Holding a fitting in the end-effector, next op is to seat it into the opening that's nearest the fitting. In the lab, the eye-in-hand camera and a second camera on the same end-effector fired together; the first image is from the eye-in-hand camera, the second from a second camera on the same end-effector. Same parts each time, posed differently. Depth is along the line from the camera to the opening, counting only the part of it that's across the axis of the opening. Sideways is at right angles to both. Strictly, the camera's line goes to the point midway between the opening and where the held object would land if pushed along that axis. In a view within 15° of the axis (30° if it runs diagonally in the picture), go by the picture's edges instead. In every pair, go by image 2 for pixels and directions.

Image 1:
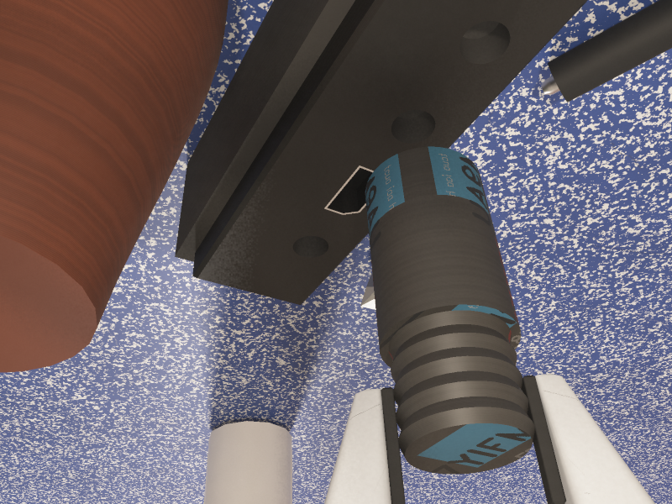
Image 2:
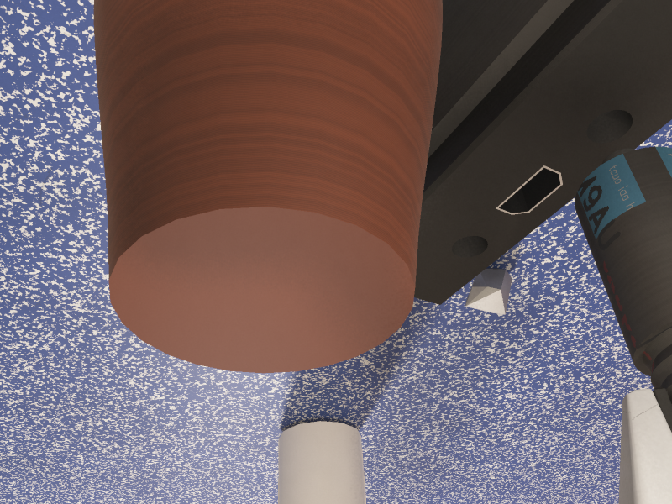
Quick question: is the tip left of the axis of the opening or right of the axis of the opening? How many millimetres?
Left, 1 mm

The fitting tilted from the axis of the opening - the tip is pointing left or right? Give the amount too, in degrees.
Left, 1 degree
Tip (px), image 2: (620, 162)
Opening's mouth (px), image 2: (609, 127)

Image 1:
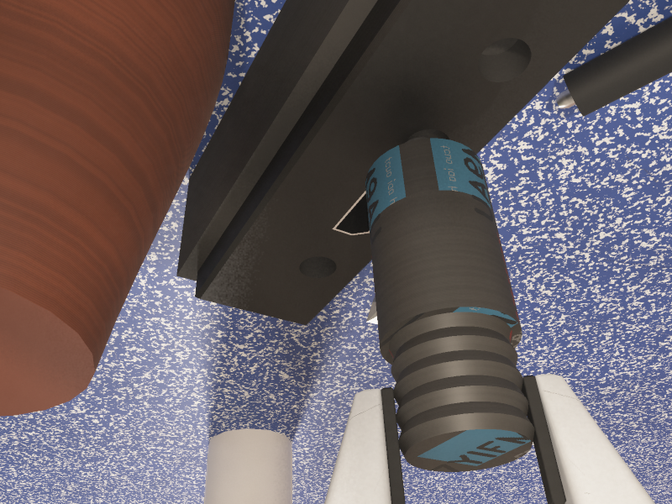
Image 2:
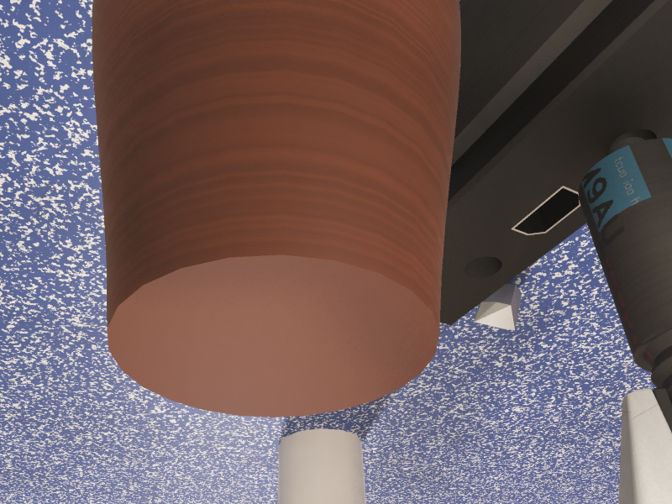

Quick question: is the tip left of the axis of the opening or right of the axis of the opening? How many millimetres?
Left, 2 mm

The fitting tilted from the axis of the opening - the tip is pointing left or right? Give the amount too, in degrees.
Right, 1 degree
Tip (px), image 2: (626, 151)
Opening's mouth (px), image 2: (632, 146)
